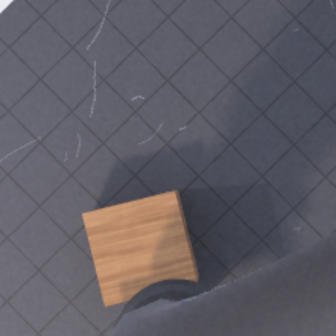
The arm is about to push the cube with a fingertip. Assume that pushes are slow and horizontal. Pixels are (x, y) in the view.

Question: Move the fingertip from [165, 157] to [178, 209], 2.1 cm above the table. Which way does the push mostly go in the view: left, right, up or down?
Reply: down

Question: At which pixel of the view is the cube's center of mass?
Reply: [143, 245]

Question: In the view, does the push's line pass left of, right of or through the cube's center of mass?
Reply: Right of it

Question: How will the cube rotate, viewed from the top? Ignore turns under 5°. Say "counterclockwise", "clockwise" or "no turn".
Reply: clockwise
